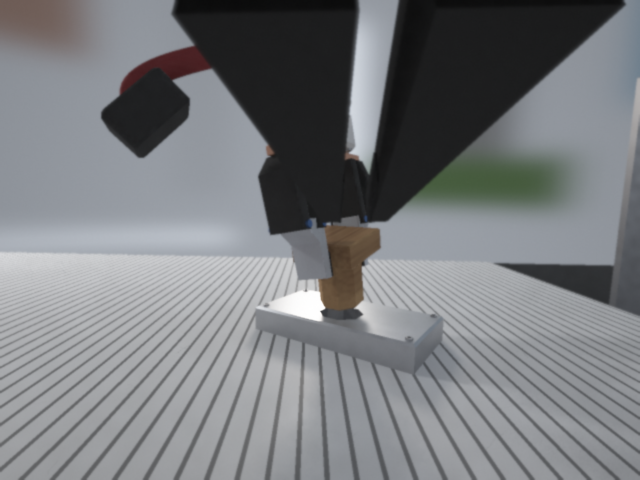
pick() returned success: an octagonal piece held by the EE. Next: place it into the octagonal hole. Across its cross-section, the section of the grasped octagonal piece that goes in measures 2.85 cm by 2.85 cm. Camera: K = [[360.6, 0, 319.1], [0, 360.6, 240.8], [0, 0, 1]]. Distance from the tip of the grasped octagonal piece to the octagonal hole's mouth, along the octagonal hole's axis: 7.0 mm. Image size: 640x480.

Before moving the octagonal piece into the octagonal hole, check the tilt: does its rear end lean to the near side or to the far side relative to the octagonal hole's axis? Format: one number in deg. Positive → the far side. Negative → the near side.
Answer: -10
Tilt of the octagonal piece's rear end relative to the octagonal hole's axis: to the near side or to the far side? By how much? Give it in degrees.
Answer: Near side, 10 degrees
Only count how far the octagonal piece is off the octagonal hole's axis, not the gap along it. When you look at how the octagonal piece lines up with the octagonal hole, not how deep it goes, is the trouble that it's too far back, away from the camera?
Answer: Yes
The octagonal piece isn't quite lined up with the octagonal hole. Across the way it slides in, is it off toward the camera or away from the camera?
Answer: away
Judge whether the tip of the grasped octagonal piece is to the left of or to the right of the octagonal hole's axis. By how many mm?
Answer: Right, 0.2 mm
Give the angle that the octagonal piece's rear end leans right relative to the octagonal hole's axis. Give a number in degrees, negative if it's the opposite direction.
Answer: -6
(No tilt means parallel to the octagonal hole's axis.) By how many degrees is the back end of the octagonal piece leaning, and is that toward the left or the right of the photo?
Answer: 6°, toward the left.
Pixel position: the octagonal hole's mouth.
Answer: (341, 312)
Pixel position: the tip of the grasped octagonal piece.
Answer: (341, 301)
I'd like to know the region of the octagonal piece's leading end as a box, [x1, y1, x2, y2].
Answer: [322, 293, 361, 310]
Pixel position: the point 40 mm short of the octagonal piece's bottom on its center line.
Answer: (337, 246)
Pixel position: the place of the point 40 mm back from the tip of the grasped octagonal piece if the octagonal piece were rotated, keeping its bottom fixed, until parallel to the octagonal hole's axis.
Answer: (343, 244)
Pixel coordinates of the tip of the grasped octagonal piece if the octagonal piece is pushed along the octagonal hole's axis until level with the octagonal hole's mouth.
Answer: (341, 311)
